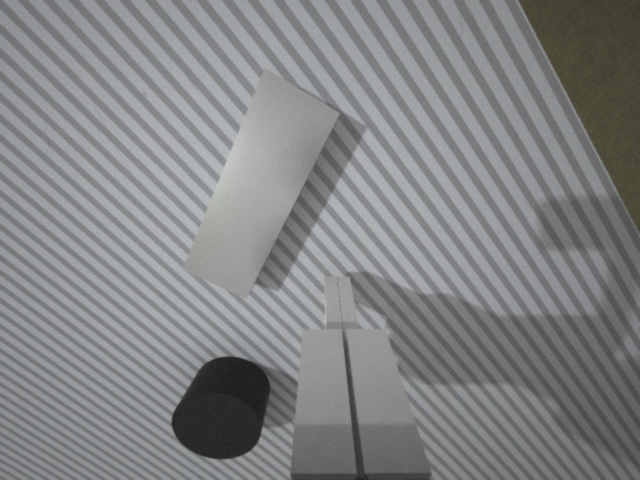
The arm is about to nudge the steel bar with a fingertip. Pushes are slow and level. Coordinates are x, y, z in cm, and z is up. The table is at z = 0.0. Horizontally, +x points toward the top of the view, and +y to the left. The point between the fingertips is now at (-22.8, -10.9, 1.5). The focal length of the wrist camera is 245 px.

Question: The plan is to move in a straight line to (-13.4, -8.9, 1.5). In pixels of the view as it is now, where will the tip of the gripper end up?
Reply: (306, 139)

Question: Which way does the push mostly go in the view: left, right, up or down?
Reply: up

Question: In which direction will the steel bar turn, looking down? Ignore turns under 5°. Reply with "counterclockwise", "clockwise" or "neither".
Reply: counterclockwise
